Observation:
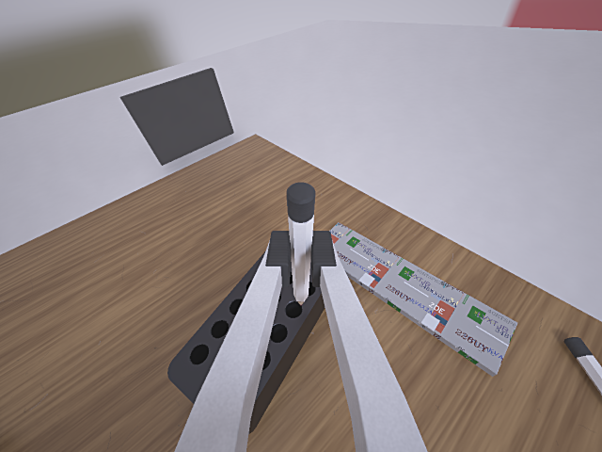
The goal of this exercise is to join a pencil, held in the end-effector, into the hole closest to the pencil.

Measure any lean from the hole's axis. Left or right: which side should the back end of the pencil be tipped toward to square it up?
Left
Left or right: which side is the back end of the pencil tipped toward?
Right
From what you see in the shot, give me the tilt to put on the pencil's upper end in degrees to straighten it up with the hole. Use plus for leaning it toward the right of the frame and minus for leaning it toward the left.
-4°
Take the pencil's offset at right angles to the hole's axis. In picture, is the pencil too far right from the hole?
Yes
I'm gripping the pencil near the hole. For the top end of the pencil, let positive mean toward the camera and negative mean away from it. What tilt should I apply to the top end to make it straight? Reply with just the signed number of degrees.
-10
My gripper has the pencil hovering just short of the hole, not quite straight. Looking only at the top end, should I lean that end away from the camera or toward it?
Away from the camera.
